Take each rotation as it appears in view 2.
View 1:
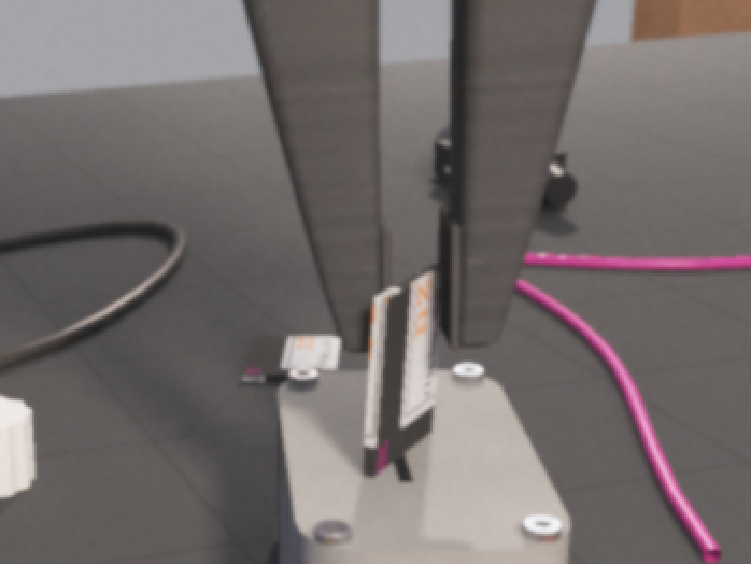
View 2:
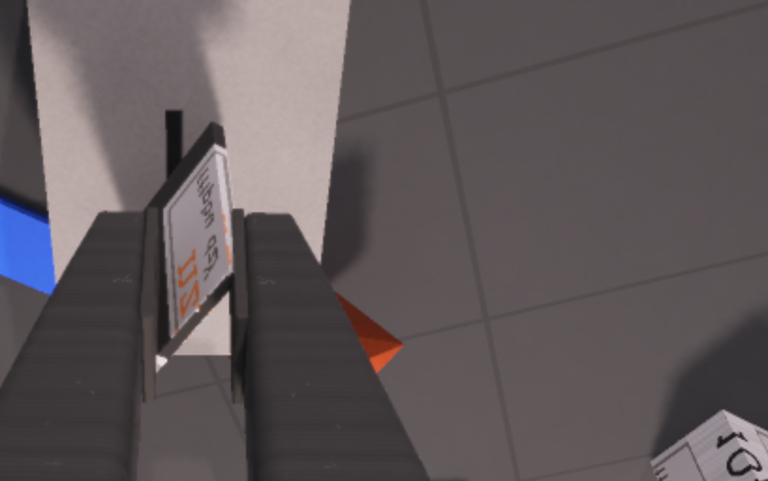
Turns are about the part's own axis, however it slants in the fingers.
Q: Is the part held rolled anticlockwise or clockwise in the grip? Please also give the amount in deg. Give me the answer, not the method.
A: Clockwise, 31.9°
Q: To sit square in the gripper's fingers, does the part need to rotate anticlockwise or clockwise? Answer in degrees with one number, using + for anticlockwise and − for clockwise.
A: 31.9
